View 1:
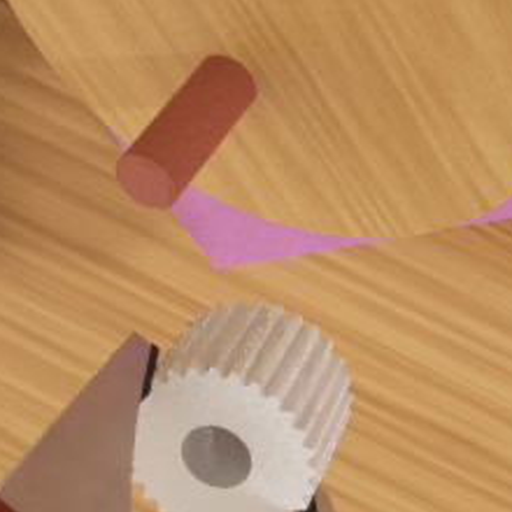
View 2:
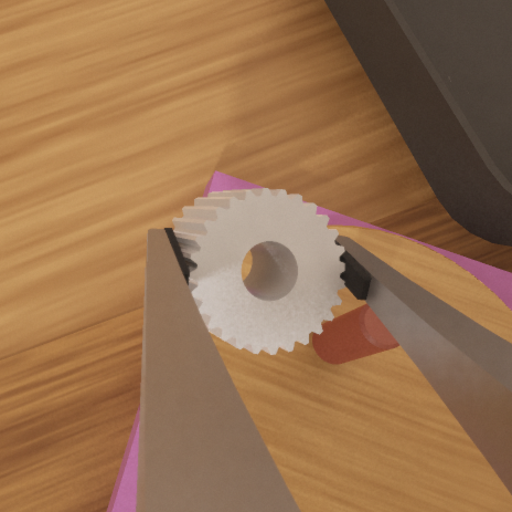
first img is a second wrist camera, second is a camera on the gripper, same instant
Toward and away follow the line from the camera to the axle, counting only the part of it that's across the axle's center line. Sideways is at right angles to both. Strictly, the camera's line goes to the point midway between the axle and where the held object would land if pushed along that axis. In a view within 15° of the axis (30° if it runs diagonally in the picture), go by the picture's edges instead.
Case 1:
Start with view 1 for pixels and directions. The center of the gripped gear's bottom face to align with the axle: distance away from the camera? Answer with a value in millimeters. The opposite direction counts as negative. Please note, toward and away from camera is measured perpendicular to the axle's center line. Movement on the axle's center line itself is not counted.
-16
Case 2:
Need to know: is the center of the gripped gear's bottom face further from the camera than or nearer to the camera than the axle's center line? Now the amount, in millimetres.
16 mm further
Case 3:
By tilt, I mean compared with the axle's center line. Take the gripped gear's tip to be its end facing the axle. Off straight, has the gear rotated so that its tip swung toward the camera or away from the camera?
Away from the camera
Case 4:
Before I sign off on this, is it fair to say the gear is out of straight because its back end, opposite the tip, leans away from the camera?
No
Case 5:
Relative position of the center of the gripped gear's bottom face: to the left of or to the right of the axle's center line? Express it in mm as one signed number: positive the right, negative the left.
30
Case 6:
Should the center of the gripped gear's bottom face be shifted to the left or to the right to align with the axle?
Left
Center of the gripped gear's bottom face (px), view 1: (261, 383)
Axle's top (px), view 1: (143, 186)
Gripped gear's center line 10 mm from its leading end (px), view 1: (238, 420)
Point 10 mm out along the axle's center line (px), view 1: (104, 233)
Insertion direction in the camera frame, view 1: [0.39, -0.63, 0.67]
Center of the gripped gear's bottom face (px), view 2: (228, 260)
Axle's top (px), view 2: (384, 323)
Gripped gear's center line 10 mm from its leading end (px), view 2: (248, 265)
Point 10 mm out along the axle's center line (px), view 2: (411, 313)
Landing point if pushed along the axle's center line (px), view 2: (221, 267)
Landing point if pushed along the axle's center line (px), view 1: (277, 356)
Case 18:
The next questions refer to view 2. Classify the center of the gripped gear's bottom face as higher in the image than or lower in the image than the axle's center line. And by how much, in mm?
26 mm higher
